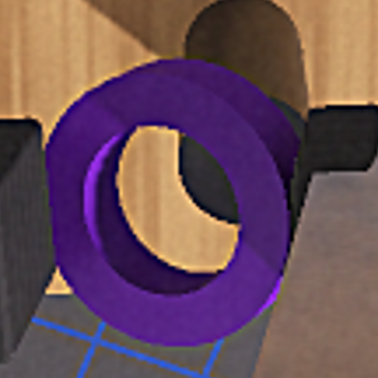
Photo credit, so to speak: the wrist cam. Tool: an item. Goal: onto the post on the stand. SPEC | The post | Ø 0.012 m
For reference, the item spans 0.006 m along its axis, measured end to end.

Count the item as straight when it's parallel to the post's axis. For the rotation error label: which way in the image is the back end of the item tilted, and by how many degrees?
Left, 26°
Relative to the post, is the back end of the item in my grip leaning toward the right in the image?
No
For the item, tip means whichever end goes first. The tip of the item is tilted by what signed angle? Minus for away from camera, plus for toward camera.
-4°
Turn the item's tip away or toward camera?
toward
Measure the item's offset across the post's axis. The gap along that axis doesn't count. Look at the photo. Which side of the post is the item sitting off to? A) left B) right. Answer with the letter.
A
